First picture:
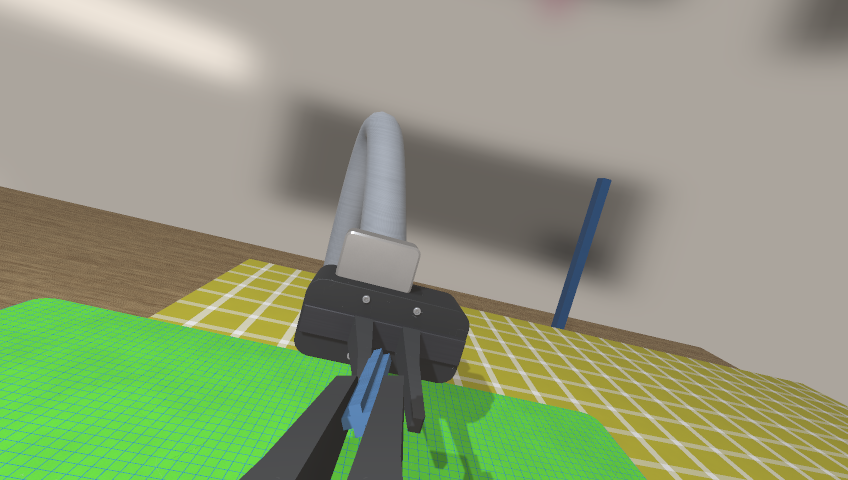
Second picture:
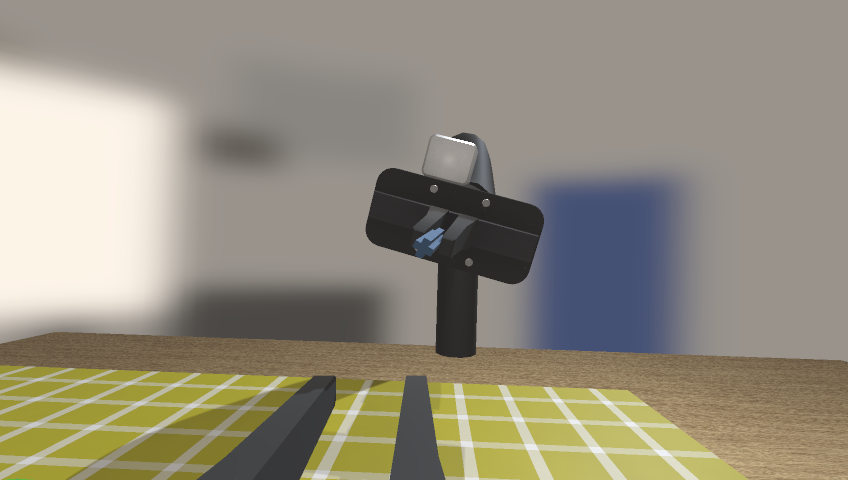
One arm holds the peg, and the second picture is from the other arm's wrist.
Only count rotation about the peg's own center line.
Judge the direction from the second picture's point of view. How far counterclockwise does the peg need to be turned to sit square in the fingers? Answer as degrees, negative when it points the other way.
13
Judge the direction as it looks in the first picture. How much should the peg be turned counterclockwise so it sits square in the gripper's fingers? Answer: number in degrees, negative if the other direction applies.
-13
